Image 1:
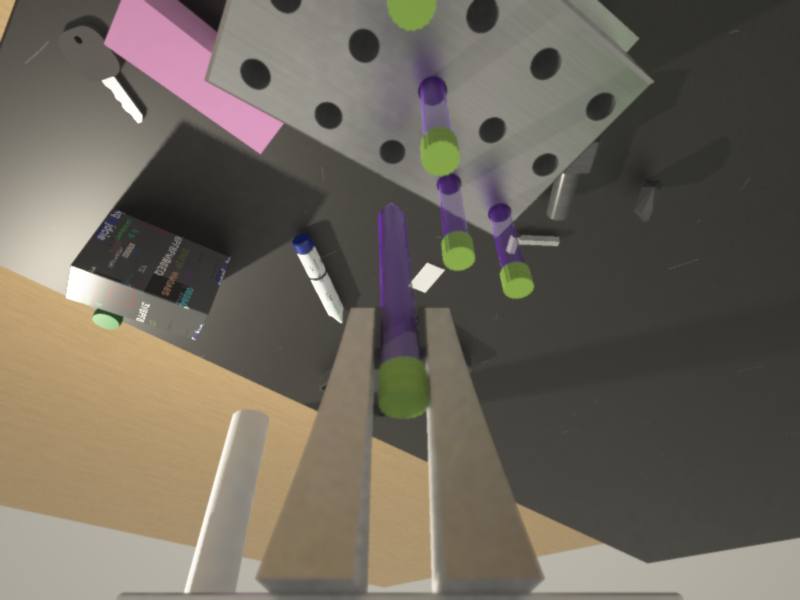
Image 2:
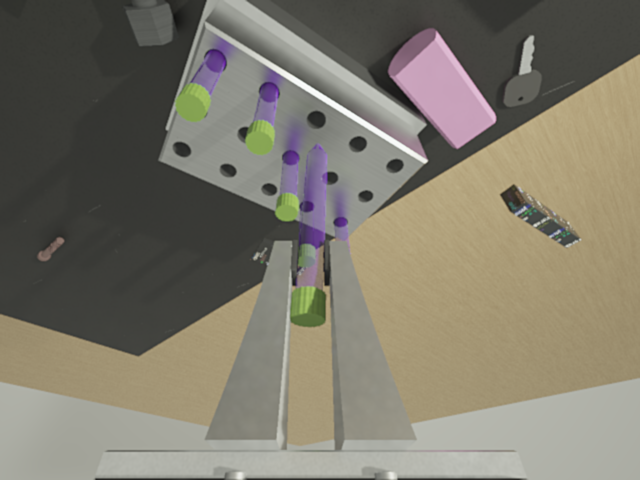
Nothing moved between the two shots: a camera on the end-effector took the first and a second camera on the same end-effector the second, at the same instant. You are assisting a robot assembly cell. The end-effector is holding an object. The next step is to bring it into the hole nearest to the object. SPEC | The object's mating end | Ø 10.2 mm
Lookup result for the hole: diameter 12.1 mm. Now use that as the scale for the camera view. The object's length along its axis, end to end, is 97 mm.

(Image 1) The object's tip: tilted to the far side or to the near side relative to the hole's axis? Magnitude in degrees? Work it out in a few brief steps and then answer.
If it were straight, the object would be seen about 35° from end-on
It's seen about 30° from end-on
Its tail end leans 35 - 30 = 5° to the near side, so its tip points to the far side
So: 5° to the far side
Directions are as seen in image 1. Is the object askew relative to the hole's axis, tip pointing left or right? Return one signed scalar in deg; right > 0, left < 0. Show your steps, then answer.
Tip at x=391, y=205
50 mm back along its center line: x=396, y=283
If it were straight, that would be at x=388, y=294
The difference has a component of 7.0 px right
At about 3.04 px/mm, that's 7.0 / 3.04 = 2.3 mm
Its tail end leans asin(2.3 / 50) = 3° that way, so its tip points left
So: -3
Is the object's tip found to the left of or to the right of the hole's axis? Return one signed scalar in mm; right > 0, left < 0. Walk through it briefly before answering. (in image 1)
Tip at x=391, y=205, hole at x=392, y=152
Gap along the axis ≈ 35.3 mm
Pushed straight in, it lands at x=392, y=160
Its miss has a component of 0.2 px left
Scale that way ≈ 2.18 px/mm
Offset = 0.2 / 2.18 = 0.1 mm
So: -0.1
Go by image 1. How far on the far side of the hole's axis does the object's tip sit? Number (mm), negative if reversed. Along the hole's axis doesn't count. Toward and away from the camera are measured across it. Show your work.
Image 1: tip at x=391, y=205, hole at x=392, y=152
Image 2: tip at x=317, y=145, hole at x=316, y=120
Let g be the gap along the axis, d the offset away from image 1's camera, and s the offset to the right in image 1
s ≈ -0.1 mm
In image 1 it looks 20.9 mm out along the axis: 0.48 g + 0.88 d = 20.9
In image 2 it looks 12.7 mm out along the axis: 0.47 g - 0.88 d - 0.06 s = 12.7
Solving: g = 35.4 mm, d = 4.5 mm
So: 4.5
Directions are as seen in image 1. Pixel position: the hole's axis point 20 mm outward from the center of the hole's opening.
x=391, y=176
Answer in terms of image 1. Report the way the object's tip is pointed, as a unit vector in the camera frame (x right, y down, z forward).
[-0.05, -0.66, 0.75]
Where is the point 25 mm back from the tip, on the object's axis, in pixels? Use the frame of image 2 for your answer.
x=315, y=178
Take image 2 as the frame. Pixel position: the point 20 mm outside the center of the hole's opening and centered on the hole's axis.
x=316, y=137
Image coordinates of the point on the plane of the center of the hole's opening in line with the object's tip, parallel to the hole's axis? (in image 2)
x=316, y=113
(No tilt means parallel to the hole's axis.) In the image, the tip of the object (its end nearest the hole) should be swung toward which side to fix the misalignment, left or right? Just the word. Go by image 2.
left
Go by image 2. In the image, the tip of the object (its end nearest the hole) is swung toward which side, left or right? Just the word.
right
